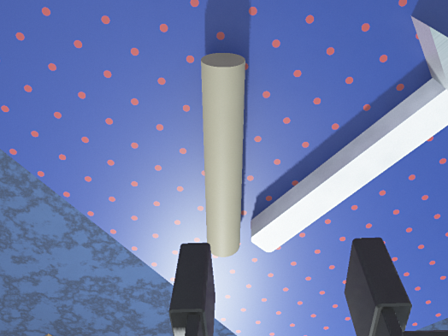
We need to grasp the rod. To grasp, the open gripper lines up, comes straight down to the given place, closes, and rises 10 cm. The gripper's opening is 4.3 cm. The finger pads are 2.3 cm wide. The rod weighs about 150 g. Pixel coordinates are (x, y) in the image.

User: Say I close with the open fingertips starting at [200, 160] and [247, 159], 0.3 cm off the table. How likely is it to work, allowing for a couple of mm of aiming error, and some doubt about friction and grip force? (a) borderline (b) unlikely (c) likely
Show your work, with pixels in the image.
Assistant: Way in: clear.
The fingers overlap it by 3.0 cm from their tips.
Width at the pads: 3.3 cm
Once gripped, the pads press on it head-on.
Weight: about 150 g
Center of mass: [223, 165], 0.3 cm horizontally from the middle of where it's gripped
The pads can hold that.
Answer: c
